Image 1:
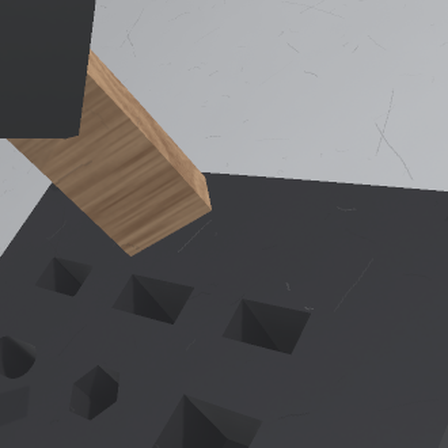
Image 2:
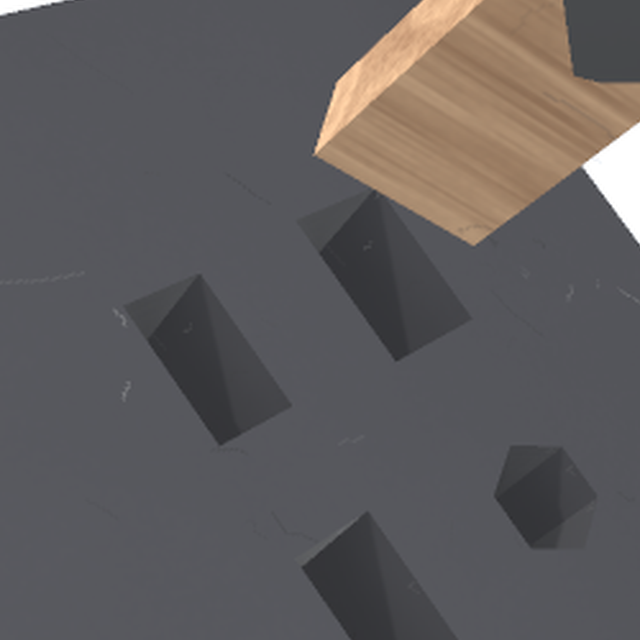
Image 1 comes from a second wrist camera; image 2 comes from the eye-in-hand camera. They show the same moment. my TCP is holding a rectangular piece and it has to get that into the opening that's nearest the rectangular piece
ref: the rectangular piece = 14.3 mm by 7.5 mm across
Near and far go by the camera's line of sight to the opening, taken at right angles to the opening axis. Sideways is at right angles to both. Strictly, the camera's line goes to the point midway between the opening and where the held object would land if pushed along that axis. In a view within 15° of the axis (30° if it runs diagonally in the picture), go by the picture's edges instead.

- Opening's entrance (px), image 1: (265,325)
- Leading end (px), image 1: (169,217)
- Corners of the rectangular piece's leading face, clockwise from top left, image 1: (129,224), (206,178), (212,211), (131,257)
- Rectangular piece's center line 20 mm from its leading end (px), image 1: (84,129)
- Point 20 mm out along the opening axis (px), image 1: (218,260)
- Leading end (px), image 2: (404,165)
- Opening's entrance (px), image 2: (209,357)
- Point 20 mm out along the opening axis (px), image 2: (304,245)
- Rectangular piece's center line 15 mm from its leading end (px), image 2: (521,67)
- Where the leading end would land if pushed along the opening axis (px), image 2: (233,360)
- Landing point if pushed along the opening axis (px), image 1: (255,332)
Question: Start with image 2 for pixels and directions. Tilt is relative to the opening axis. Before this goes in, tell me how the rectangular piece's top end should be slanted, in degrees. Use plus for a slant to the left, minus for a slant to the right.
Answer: +6°
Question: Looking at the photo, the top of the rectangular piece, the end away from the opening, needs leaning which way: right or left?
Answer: left
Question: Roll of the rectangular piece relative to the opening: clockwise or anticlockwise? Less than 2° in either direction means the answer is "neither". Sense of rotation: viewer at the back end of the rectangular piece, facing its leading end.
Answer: Anticlockwise
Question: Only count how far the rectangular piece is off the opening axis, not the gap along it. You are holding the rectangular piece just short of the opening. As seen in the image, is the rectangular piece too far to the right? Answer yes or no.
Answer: Yes
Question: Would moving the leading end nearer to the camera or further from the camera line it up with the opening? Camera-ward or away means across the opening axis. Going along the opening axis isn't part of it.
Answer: Nearer
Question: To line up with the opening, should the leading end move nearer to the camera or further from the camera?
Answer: Nearer
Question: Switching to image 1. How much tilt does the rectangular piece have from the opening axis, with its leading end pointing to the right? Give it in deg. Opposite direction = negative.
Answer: 5
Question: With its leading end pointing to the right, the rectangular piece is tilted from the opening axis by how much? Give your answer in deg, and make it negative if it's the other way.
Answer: 5
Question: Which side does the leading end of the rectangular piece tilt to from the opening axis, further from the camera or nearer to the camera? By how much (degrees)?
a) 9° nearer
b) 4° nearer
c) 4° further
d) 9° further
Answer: b
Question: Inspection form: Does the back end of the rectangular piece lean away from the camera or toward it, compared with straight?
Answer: The back end leans 4° away from the camera.
